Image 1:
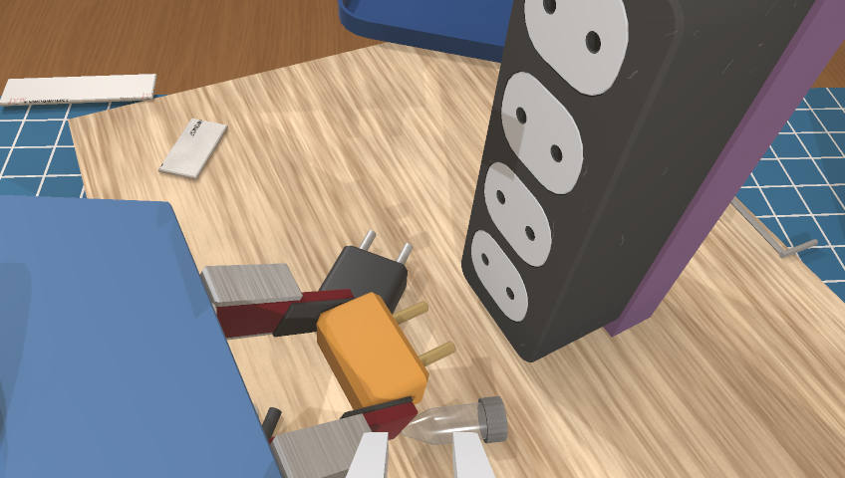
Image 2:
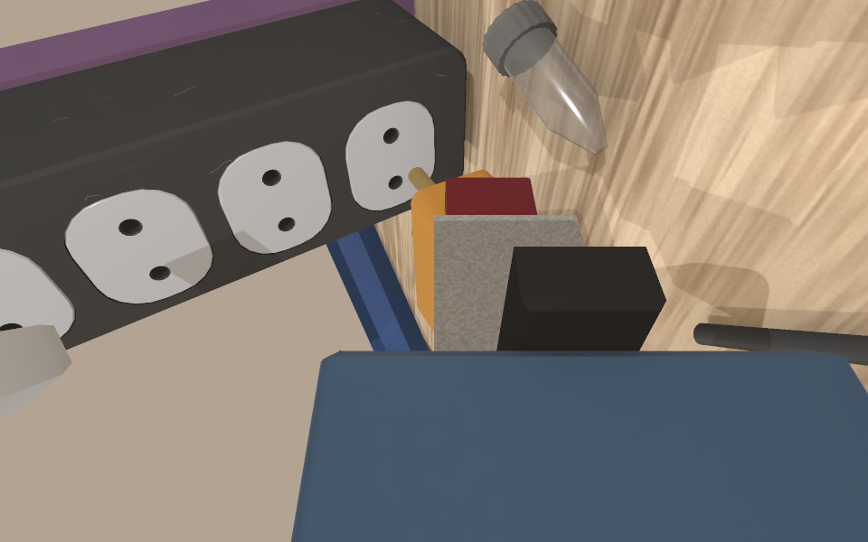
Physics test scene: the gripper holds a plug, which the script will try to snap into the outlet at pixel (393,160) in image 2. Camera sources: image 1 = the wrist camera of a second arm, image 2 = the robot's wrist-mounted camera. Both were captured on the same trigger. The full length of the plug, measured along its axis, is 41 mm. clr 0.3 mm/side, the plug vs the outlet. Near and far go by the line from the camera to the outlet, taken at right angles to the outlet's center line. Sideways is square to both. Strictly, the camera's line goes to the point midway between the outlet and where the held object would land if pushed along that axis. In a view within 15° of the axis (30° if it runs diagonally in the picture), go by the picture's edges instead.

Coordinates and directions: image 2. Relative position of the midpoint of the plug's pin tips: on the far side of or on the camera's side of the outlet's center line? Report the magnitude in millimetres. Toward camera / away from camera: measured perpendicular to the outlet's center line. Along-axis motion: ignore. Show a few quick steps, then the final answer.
Image 2: tip at (416, 203), outlet at (393, 160)
Image 1: tip at (439, 325), outlet at (497, 276)
Let g be the gap along the axis, d the offset away from image 2's camera, and s the offset to the right in image 2
s ≈ -3.3 mm
In image 2 it looks 12.2 mm out along the axis: 0.68 g + 0.73 d + 0.01 s = 12.2
In image 1 it looks 26.9 mm out along the axis: 0.91 g + 0.34 d + 0.24 s = 26.9
Solving: g = 37.1 mm, d = -17.8 mm
Answer: 17.8 mm to the camera's side

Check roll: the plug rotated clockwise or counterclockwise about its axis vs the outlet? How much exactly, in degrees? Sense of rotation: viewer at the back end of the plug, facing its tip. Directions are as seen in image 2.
1° clockwise

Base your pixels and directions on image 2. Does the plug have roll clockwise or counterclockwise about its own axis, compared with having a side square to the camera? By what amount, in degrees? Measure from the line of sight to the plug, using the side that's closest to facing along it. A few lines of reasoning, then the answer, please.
Across its tip, its midline runs from (409, 205) to (423, 200)
Square to the camera, that would run from (410, 208) to (422, 198)
So it's rolled about 27° clockwise
Answer: 27° clockwise

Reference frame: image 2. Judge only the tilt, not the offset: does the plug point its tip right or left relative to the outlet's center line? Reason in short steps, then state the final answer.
Tip at (416, 203)
10 mm back along its center line: (433, 225)
If it were straight, that would be at (435, 225)
The difference has a component of 1.3 px left
At about 3.96 px/mm, that's 1.3 / 3.96 = 0.3 mm
Its back end leans asin(0.3 / 10) = 2° that way, so its tip points right
Answer: Right

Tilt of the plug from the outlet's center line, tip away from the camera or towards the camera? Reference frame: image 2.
Away
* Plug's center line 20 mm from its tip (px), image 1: (392, 347)
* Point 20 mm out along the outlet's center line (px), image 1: (456, 294)
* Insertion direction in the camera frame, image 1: [0.87, -0.35, 0.34]
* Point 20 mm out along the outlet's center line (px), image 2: (423, 193)
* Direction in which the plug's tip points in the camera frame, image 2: [-0.46, -0.64, 0.61]
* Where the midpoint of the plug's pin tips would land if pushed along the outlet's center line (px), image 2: (356, 133)
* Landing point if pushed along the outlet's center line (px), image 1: (522, 287)
